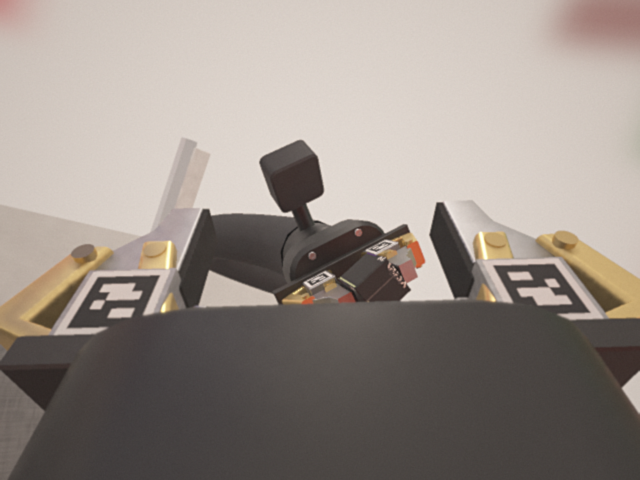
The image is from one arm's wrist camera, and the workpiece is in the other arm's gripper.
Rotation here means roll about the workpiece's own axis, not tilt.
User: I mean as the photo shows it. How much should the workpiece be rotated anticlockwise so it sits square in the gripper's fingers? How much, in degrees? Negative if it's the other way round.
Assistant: -16
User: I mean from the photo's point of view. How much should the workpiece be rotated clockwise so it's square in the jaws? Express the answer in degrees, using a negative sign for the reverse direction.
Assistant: +16
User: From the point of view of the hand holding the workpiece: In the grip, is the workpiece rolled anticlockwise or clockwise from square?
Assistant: Clockwise
